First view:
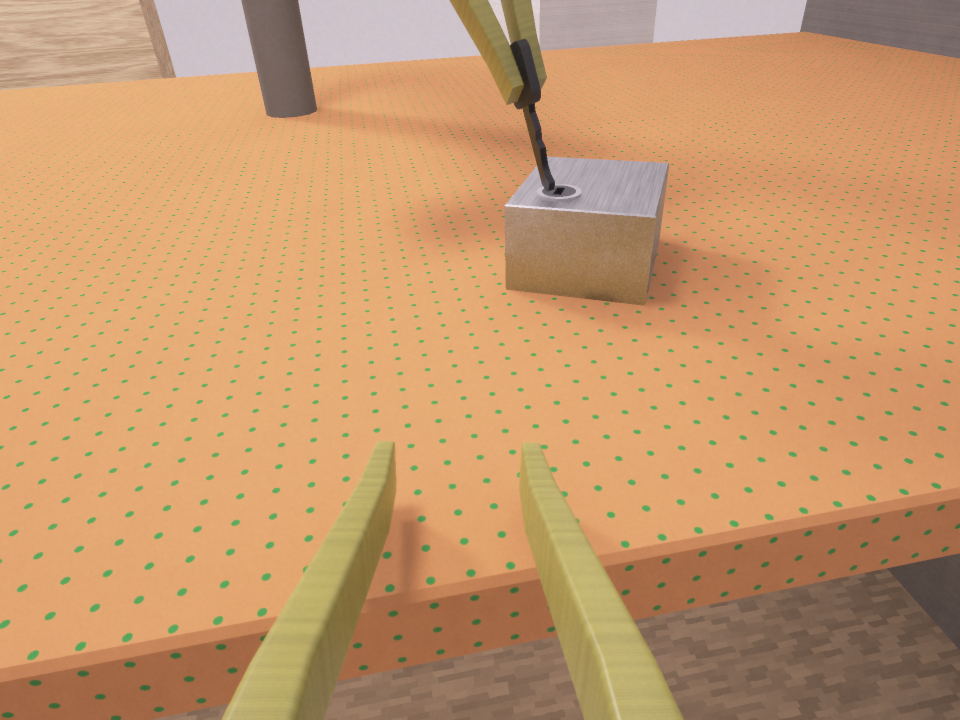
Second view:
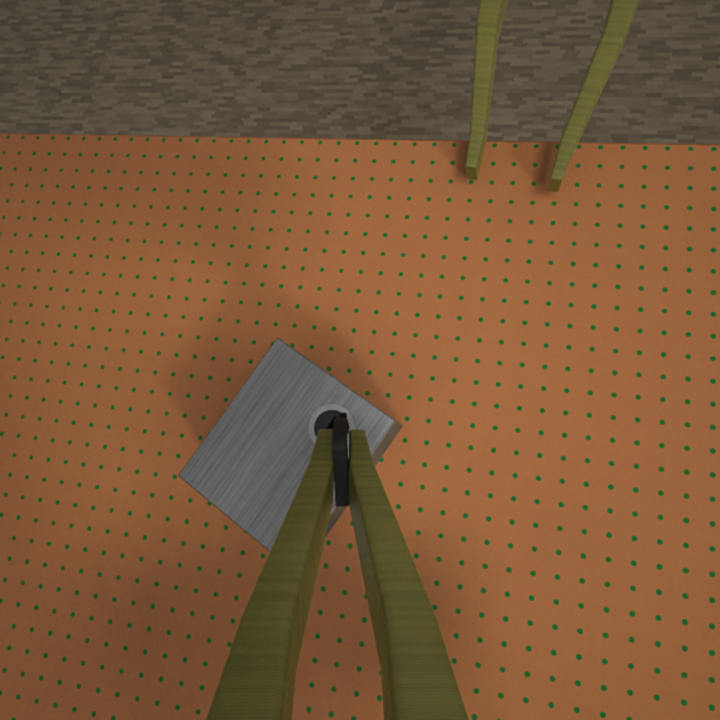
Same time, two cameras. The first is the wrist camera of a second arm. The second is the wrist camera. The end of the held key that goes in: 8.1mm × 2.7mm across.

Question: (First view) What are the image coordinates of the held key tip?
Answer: [550, 190]
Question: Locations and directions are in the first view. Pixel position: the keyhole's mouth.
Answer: [559, 191]
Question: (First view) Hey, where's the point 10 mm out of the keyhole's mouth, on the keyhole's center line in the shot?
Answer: [559, 167]
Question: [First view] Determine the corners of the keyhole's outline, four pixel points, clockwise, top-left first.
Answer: [557, 187], [565, 187], [561, 194], [552, 194]
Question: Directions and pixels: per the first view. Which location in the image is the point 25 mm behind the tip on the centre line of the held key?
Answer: [534, 128]
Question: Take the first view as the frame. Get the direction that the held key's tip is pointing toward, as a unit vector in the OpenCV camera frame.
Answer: [0.29, 0.91, 0.29]
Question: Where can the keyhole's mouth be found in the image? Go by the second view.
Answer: [331, 427]
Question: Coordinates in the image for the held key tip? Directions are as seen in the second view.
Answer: [343, 420]
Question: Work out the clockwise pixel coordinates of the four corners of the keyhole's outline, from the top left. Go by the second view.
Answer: [334, 415], [341, 421], [328, 439], [321, 434]
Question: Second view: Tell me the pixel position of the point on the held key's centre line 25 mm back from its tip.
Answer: [342, 440]
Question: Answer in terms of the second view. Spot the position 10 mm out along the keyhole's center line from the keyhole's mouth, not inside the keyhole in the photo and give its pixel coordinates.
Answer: [326, 426]
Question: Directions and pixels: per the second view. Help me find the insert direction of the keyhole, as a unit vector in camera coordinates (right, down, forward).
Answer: [0.15, 0.18, 0.97]
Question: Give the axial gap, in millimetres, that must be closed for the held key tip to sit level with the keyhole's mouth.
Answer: 1.8 mm
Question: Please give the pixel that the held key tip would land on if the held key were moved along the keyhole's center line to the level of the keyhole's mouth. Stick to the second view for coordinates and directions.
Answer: [344, 420]
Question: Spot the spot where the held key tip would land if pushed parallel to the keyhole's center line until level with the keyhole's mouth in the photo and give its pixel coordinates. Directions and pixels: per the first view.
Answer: [550, 194]
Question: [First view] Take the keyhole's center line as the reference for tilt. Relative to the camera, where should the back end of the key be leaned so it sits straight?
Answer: Toward the camera
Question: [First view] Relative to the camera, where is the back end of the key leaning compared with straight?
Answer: Away from the camera
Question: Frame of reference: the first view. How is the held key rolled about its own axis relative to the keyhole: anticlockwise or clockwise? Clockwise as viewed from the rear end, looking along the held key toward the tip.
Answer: anticlockwise
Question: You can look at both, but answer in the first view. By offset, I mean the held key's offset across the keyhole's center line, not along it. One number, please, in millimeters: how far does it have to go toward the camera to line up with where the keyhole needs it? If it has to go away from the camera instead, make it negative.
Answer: -4.5 mm
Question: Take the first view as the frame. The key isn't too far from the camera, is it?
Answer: No, it isn't.
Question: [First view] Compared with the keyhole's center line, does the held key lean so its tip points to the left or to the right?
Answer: right
